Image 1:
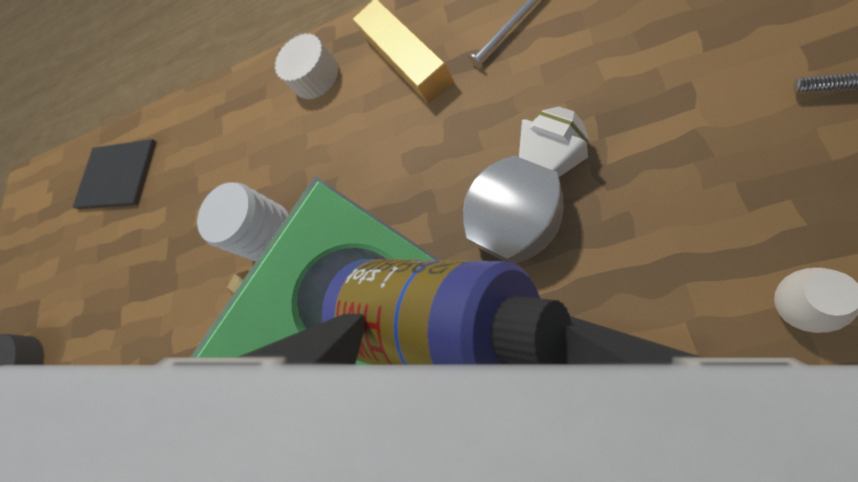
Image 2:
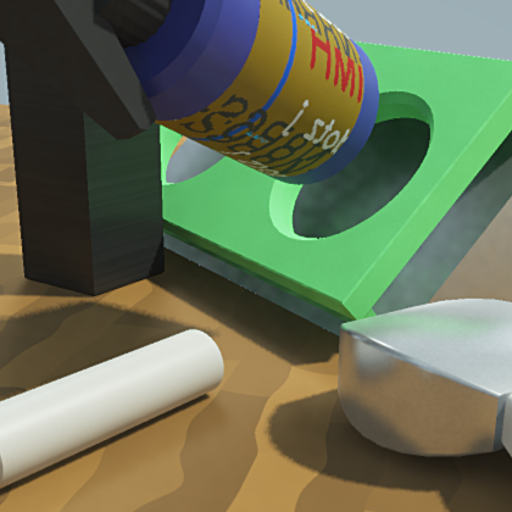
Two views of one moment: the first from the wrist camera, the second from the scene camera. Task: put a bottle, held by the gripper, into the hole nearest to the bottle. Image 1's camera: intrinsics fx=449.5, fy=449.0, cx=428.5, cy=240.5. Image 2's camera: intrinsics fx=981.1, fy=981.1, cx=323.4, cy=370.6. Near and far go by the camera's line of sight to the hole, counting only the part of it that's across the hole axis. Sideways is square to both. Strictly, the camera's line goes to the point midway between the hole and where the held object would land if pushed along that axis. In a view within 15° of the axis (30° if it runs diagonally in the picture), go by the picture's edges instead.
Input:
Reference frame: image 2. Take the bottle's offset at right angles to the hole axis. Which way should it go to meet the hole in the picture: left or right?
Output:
Left

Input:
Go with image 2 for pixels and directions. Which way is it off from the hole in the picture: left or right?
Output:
Right

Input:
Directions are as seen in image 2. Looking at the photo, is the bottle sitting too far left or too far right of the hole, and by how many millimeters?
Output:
Too far right, 1 mm

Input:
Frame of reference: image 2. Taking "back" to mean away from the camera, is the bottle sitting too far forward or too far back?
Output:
too far forward

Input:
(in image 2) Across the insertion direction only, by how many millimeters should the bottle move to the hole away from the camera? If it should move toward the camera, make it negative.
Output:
+2 mm

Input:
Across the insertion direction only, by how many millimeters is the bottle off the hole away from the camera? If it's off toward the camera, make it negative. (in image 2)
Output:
-2 mm

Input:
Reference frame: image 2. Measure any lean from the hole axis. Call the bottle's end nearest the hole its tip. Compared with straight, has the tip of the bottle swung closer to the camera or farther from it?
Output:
farther

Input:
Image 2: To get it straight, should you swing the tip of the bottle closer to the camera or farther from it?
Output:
closer

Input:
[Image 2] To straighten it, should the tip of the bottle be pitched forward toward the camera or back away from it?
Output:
The tip should be pitched forward toward the camera.
